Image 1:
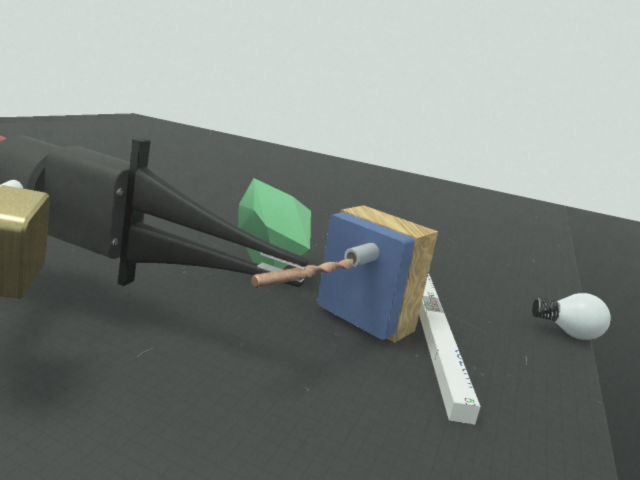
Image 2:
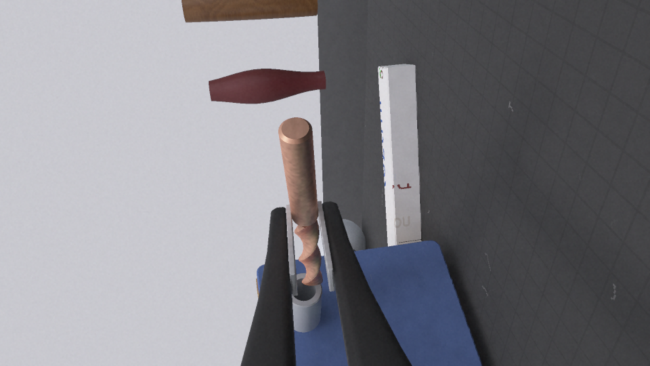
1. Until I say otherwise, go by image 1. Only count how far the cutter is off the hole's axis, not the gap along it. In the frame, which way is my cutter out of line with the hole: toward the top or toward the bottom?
bottom
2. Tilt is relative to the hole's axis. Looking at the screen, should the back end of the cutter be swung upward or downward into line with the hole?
downward
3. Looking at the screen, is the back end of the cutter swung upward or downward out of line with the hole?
upward
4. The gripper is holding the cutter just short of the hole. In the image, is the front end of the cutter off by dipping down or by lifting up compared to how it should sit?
down
